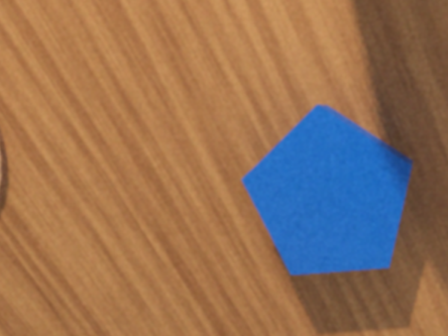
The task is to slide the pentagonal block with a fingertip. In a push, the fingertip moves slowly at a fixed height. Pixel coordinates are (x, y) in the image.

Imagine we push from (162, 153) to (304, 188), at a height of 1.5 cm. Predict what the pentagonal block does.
It slides along with almost no turn.
